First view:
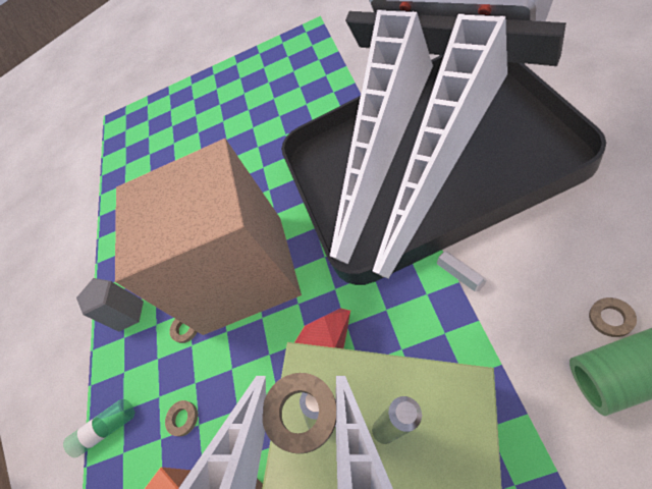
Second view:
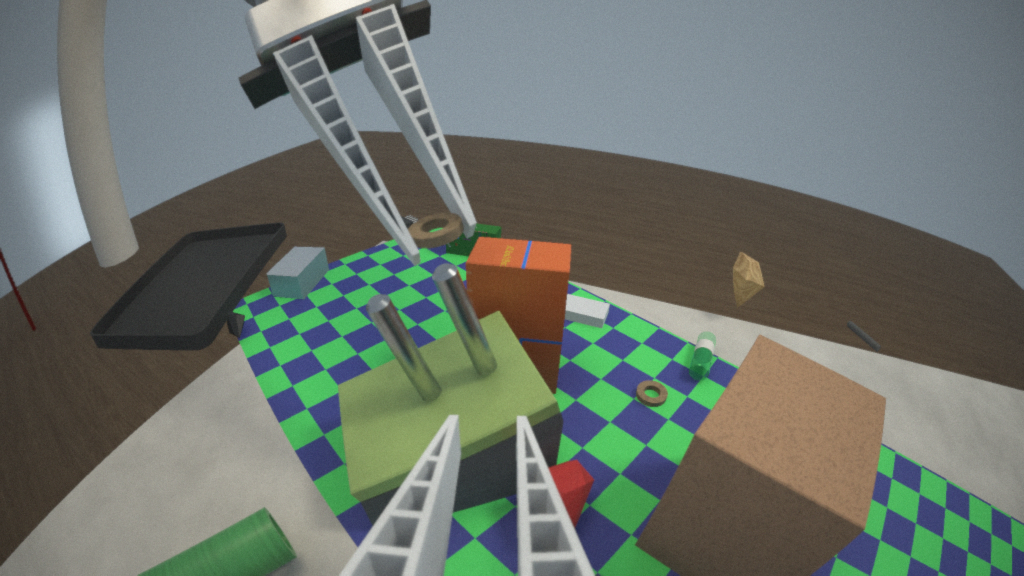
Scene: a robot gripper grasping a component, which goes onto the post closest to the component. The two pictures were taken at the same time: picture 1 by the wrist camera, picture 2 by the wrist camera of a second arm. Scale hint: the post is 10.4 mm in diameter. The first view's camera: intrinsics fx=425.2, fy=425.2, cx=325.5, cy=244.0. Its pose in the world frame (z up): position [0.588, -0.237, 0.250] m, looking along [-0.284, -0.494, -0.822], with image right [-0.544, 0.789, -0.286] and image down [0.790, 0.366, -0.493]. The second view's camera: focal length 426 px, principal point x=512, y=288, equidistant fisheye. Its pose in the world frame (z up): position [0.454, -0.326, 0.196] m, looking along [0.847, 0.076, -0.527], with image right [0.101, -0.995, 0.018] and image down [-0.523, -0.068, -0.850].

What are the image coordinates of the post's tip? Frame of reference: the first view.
x=315, y=400
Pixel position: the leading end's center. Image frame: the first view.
x=301, y=413
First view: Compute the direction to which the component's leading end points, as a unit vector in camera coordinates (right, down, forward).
[0.11, 0.48, 0.87]
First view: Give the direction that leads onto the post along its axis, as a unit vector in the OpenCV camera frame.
[0.00, 0.48, 0.88]
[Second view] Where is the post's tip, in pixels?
x=442, y=268
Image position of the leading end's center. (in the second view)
x=437, y=234
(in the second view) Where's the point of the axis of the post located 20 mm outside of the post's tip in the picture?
x=423, y=224
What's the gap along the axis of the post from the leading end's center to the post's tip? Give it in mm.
11.3 mm
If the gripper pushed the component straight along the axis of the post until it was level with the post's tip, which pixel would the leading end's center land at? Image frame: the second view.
x=447, y=258
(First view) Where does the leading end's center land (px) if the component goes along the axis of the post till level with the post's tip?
x=303, y=418
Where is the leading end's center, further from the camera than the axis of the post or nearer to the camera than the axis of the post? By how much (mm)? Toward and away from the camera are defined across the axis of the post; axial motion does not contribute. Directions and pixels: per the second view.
Further, 5.6 mm
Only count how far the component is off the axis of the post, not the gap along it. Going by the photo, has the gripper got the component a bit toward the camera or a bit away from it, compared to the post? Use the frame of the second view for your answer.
A bit away from the camera, 5.6 mm.
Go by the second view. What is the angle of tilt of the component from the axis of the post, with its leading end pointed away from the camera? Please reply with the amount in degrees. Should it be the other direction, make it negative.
-1
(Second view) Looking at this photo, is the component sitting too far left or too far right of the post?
It's sitting too far right.
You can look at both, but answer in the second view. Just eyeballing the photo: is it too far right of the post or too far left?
It's too far right.
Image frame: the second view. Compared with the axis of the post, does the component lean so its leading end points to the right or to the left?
Left
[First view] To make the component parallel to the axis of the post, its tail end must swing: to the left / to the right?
Right
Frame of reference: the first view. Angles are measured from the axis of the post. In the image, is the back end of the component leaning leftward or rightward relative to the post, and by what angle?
Leftward, 6°
